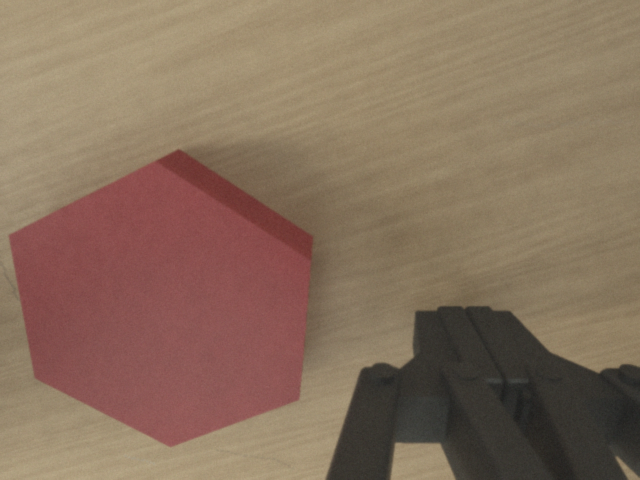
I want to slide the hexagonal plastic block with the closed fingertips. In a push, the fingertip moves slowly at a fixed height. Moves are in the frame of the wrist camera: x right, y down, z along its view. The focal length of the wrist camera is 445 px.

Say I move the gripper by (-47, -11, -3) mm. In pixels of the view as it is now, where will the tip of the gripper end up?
(266, 287)

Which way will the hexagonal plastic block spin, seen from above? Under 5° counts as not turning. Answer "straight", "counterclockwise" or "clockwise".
counterclockwise

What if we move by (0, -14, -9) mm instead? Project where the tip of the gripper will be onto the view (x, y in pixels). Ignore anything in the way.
(473, 275)
